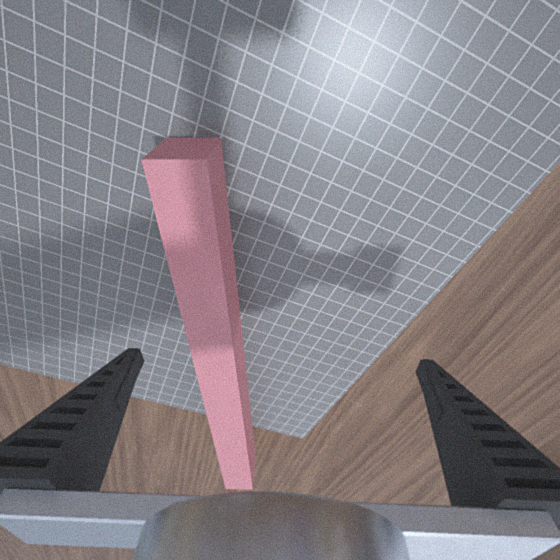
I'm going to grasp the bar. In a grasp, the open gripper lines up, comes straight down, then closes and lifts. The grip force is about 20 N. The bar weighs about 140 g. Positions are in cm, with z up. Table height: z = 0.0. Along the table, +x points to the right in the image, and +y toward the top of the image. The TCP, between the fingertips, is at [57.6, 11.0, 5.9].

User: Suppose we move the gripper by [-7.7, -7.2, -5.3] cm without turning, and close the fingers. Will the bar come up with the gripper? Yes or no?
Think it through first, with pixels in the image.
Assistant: Open fingertips: [79, 361] and [237, 367]
Their height above the table: 0.6 cm
Way in: a finger hits the bar at [233, 394].
Answer: No

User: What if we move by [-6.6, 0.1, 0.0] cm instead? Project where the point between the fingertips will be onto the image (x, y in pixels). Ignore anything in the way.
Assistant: [97, 354]

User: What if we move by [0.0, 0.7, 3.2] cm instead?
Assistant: [276, 437]

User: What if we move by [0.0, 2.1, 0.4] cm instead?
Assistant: [279, 326]

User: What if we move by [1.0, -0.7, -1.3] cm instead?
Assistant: [306, 346]

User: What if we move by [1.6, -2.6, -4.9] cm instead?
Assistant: [314, 318]

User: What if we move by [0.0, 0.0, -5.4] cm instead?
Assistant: [283, 271]

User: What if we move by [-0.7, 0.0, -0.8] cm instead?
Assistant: [263, 343]
